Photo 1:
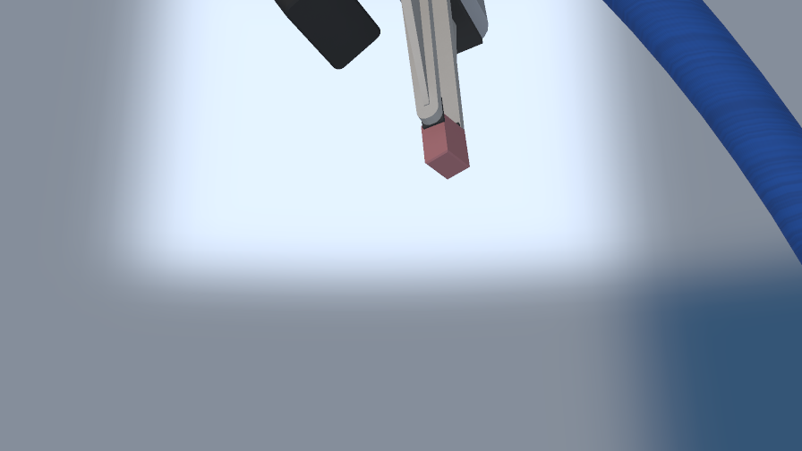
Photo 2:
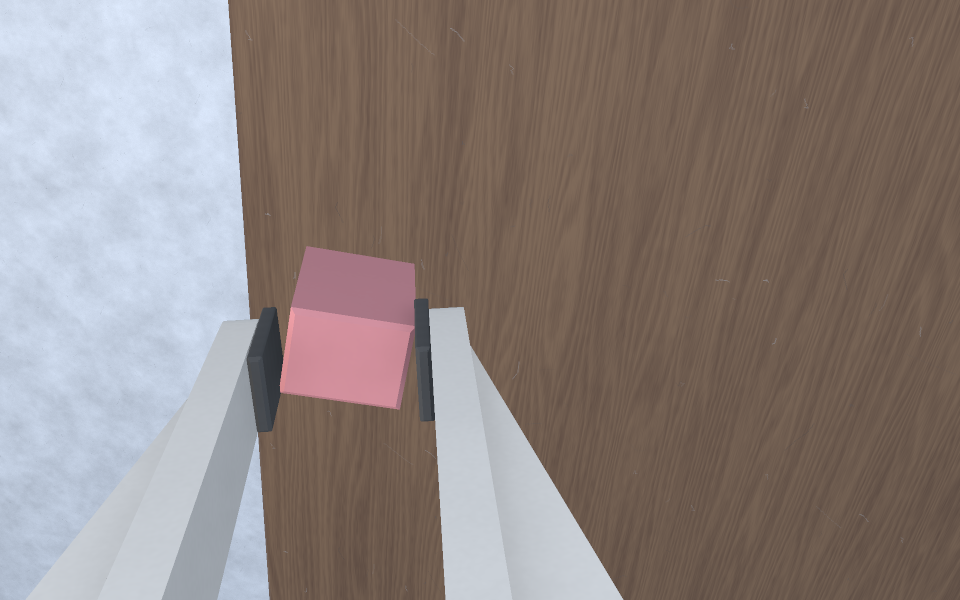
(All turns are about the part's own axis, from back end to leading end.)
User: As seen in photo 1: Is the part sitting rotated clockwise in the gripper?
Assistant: no
